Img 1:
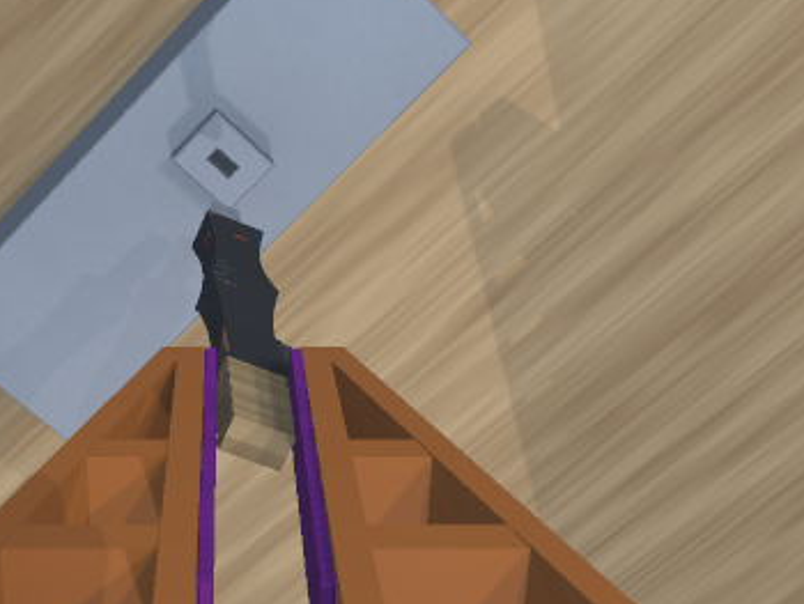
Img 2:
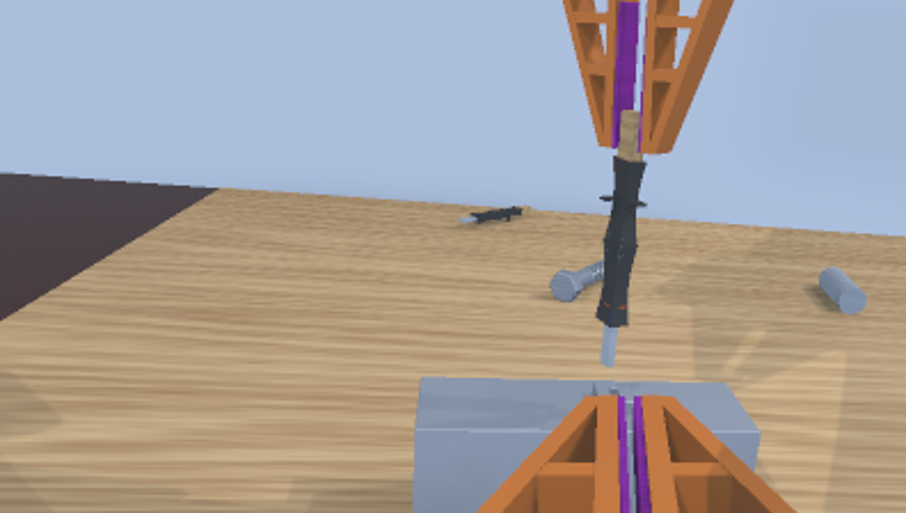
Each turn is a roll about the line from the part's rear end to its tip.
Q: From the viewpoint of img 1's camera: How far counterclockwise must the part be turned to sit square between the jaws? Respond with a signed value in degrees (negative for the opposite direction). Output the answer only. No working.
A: 23

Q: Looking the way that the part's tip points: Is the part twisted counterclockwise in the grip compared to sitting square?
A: no

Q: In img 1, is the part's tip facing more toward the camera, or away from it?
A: away
